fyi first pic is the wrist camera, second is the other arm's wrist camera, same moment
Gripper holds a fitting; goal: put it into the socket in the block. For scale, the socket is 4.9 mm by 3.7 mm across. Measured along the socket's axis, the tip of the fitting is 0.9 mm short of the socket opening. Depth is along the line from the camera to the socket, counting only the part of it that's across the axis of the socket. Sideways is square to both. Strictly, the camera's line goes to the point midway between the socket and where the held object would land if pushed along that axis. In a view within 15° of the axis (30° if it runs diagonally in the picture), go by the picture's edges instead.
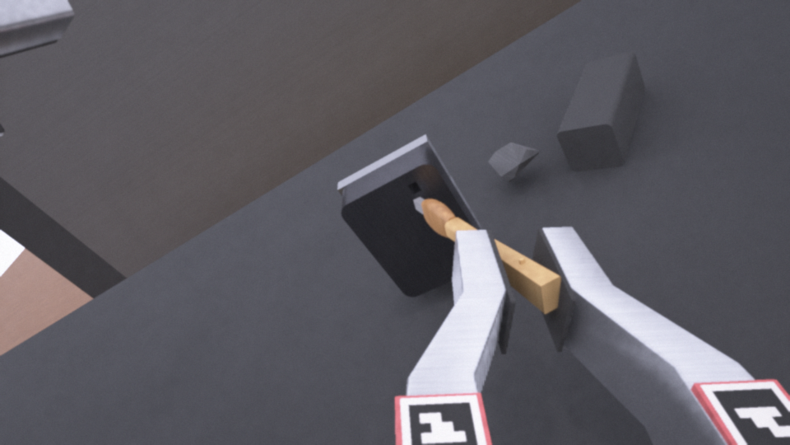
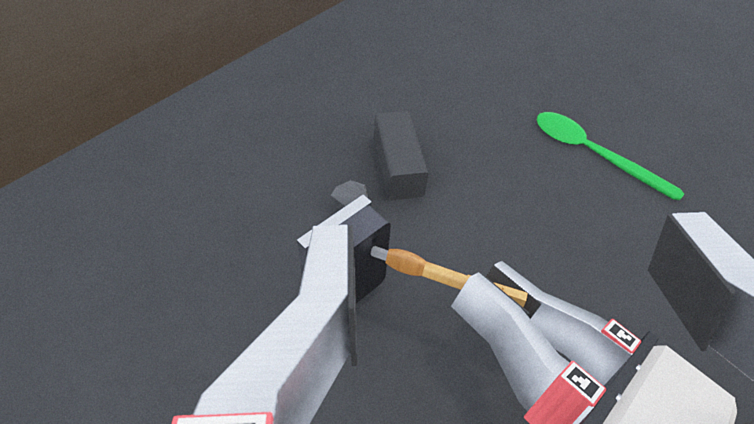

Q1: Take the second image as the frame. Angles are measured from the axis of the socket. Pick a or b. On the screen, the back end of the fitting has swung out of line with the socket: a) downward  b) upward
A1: b
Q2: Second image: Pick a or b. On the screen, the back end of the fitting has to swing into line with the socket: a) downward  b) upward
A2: a
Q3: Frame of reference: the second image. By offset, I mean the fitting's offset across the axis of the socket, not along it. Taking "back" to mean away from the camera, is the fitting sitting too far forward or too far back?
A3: too far back
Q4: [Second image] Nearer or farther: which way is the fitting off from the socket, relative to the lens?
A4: Farther
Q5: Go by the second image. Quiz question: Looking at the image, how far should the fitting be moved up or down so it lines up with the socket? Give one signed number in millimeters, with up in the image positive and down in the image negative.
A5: +4.7 mm
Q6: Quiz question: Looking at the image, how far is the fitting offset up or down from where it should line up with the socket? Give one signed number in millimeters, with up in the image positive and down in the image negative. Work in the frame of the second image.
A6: -4.7 mm
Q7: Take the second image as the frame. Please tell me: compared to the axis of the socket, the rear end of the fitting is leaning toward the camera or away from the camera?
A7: Away
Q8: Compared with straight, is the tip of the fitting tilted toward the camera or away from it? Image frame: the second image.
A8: The tip is tilted 12° toward the camera.
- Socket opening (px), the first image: x=414, y=188
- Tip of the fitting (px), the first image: x=417, y=202
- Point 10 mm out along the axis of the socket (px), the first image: x=416, y=201
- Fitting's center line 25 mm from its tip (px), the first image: x=447, y=223
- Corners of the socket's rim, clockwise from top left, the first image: x=407, y=185, x=415, y=181, x=421, y=190, x=413, y=194
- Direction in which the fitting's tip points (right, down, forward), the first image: [-0.41, -0.34, 0.85]
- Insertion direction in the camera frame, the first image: [-0.04, -0.58, 0.81]
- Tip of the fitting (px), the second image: x=372, y=250
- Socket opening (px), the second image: x=374, y=240
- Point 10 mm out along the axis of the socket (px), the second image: x=387, y=252
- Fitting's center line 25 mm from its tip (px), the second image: x=416, y=266
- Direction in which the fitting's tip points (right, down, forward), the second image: [-0.93, -0.31, 0.20]
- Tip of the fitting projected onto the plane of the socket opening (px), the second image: x=370, y=249
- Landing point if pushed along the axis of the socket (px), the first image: x=416, y=201
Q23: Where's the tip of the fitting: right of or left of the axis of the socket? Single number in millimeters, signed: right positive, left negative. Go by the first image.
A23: 0.0
